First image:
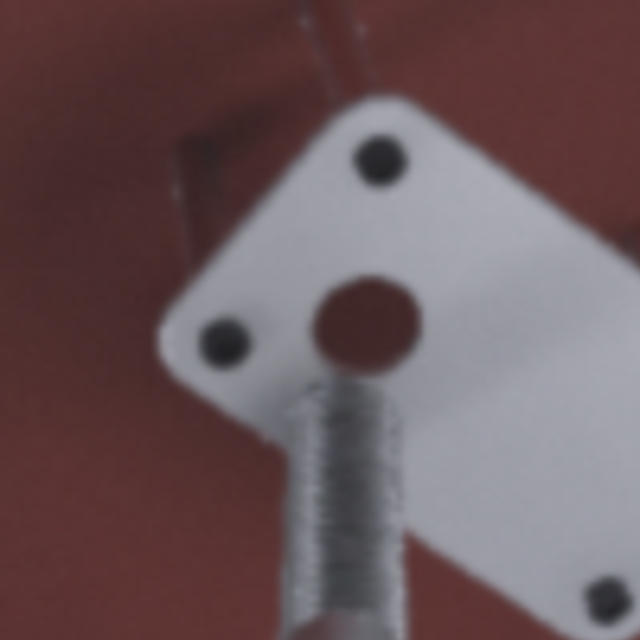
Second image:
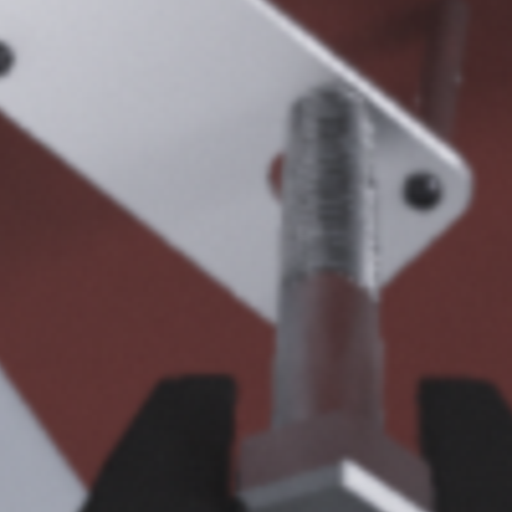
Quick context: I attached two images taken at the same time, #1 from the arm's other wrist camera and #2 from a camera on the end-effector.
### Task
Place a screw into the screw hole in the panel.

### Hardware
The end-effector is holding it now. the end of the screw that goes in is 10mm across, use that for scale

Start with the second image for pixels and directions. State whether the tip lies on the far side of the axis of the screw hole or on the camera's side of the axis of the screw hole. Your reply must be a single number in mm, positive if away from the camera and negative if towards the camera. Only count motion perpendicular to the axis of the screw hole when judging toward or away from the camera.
-9.0
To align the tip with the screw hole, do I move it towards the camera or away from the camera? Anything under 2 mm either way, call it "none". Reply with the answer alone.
Away
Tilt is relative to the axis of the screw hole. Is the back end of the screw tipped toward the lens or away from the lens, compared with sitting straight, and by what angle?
Toward the lens, 3°
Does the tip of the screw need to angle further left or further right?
Further right
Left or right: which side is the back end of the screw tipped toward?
Right
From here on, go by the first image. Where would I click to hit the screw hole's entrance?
[367, 327]
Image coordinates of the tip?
[344, 421]
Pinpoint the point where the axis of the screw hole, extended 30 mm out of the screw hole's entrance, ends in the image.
[423, 517]
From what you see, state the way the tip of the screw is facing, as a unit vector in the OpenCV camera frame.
[0.01, -0.30, 0.95]
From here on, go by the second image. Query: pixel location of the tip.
[328, 121]
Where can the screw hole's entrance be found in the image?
[311, 182]
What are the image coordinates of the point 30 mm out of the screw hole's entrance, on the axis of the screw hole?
[265, 363]
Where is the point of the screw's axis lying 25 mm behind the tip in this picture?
[328, 259]
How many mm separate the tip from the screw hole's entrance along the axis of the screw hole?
0.8 mm
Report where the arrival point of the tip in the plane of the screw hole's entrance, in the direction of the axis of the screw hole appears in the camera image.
[329, 117]
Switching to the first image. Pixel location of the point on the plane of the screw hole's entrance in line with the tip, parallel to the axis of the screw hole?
[343, 416]
